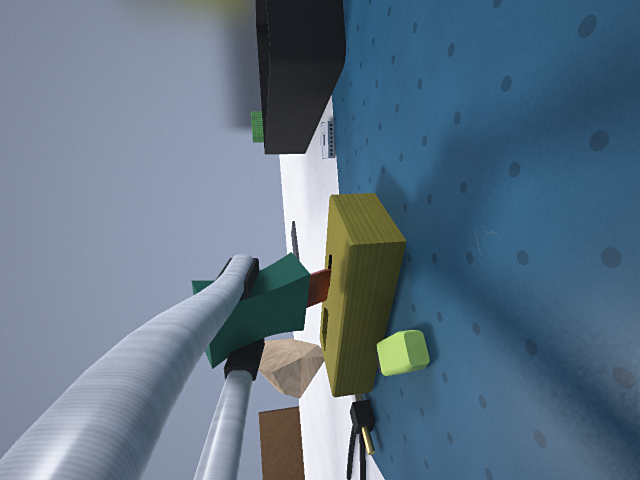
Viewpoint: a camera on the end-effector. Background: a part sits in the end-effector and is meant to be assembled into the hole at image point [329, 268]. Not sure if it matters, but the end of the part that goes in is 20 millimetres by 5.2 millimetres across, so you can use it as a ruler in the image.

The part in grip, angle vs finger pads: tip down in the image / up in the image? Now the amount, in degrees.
up, 3.1 deg
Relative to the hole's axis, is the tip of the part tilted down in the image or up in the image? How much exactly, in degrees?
up, 12.4 deg
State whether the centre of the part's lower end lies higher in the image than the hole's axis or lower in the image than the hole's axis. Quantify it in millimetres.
lower, 6.8 mm
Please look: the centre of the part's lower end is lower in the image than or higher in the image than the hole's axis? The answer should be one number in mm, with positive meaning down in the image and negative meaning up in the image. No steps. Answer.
6.8
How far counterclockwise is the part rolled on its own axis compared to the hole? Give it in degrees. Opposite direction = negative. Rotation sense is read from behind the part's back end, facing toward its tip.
-1.4
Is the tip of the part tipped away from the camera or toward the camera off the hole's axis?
away
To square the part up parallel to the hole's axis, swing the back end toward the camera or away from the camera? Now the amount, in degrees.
away, 18.6 deg
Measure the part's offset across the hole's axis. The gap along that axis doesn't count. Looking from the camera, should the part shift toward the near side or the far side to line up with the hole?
Far side
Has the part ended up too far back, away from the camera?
No
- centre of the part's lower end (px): (326, 282)
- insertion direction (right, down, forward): [0.98, -0.06, 0.17]
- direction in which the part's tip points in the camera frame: [0.84, -0.24, 0.49]
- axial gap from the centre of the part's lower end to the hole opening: 6.6 mm
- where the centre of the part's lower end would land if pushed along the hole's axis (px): (339, 280)
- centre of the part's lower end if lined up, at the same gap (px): (317, 269)
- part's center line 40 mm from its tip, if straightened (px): (240, 289)
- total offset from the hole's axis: 23.3 mm
